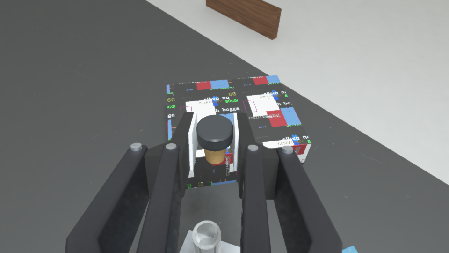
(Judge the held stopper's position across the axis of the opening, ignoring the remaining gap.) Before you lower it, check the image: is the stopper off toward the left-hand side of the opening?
No
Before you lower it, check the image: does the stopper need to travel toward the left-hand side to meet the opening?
Yes
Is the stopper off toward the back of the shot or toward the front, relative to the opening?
Toward the back
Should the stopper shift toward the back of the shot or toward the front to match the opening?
Toward the front
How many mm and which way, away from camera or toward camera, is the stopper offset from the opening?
34 mm away from the camera.
